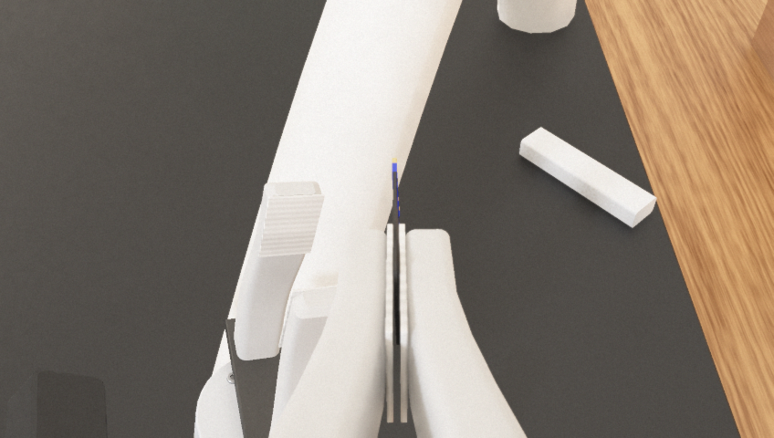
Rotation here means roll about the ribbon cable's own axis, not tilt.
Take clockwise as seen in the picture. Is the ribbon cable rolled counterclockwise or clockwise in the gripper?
Counterclockwise
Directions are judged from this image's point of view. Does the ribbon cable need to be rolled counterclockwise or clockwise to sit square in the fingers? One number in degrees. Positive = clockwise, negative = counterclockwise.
2
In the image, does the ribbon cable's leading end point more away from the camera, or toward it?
Away
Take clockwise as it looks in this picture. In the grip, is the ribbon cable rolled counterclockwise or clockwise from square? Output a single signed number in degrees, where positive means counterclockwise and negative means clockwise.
2
